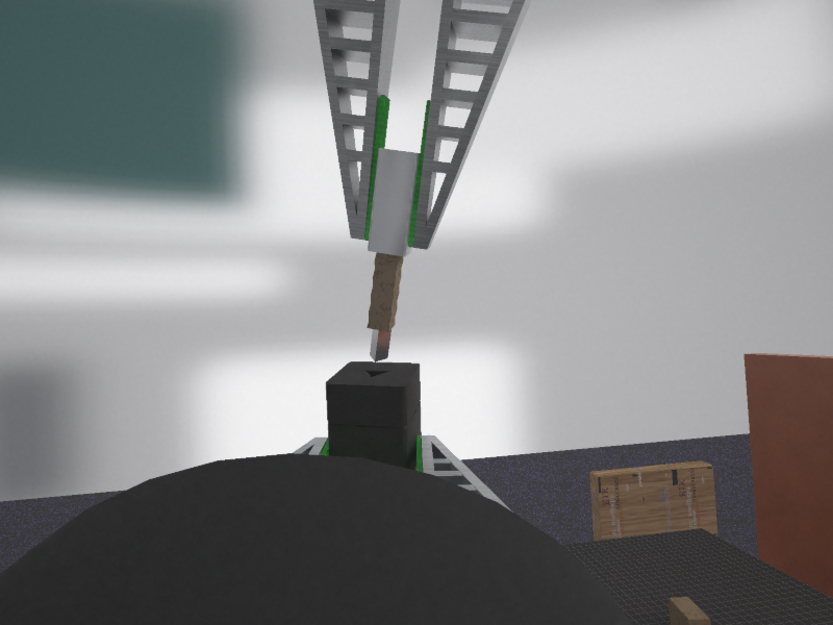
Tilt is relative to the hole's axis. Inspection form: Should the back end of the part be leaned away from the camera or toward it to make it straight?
The back end should be leaned 5° away from the camera.
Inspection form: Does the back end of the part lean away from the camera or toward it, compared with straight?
The back end leans 5° toward the camera.
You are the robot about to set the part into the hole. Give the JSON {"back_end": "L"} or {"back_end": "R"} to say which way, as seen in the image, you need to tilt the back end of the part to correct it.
{"back_end": "L"}
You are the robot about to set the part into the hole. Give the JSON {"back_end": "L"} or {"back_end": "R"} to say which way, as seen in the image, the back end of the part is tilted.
{"back_end": "R"}
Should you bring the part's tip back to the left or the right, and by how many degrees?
The right, 8°
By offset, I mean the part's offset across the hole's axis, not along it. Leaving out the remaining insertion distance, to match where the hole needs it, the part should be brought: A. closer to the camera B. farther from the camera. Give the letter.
A
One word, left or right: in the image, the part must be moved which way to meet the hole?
left
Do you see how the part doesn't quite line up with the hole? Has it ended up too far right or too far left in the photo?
It's ended up too far right.
